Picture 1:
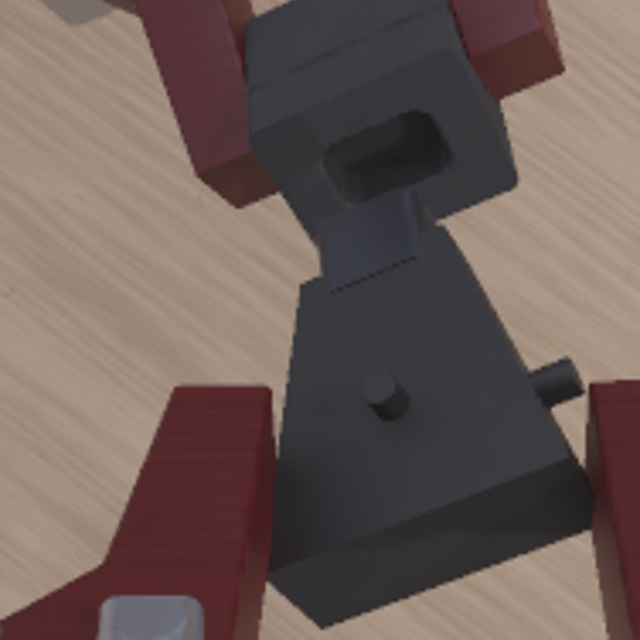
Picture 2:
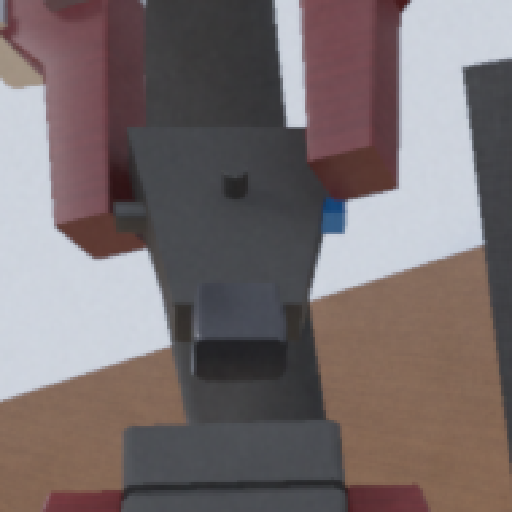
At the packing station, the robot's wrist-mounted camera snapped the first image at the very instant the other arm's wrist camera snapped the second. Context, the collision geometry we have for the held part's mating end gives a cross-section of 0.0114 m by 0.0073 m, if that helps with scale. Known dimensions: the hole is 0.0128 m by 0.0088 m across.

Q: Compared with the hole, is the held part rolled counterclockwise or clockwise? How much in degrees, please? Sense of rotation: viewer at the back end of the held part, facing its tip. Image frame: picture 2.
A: 0.9 degrees counterclockwise
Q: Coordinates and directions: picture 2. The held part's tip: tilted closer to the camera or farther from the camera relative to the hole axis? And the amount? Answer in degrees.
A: 9.7 degrees closer
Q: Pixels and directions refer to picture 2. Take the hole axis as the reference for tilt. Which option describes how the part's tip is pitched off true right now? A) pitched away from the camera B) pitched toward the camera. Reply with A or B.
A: B
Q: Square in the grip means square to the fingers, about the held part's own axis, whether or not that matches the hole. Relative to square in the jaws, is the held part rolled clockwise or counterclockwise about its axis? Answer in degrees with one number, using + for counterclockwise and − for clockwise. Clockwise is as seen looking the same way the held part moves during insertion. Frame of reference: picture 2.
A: +23.2
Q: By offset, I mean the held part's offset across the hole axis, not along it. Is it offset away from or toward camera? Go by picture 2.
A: Toward
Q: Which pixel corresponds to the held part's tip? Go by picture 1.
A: [375, 224]
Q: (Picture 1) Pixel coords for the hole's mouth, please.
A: [386, 161]
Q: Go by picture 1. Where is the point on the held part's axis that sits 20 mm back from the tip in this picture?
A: [405, 381]
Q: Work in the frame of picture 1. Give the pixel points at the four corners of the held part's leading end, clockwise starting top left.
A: [311, 225], [410, 182], [438, 224], [342, 265]
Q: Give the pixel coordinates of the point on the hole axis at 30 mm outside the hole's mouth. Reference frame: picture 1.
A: [413, 348]
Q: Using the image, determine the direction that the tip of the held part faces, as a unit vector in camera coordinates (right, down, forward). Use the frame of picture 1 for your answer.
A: [-0.17, -0.79, 0.59]
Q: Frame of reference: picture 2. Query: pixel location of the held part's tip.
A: [239, 359]
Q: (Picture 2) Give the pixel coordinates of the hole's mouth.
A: [232, 470]
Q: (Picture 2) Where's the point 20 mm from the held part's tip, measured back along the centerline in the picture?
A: [235, 249]
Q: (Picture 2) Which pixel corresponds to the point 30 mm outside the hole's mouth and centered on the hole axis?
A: [225, 266]
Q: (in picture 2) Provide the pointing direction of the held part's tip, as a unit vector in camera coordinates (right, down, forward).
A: [0.04, 0.79, -0.62]
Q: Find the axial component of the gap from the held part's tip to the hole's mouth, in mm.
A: 13.5
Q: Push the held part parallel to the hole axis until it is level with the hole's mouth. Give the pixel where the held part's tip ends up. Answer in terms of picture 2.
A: [243, 457]
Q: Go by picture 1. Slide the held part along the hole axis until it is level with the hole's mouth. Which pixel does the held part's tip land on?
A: [365, 146]
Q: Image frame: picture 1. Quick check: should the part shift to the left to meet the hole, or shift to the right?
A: It should shift to the right.
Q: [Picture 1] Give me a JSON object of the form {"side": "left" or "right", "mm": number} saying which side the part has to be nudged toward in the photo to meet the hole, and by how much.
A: {"side": "right", "mm": 2.1}
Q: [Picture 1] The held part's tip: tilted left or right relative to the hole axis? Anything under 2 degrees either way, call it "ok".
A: Left
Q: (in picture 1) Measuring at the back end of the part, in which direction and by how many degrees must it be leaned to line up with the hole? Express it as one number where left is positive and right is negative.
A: +2.6°
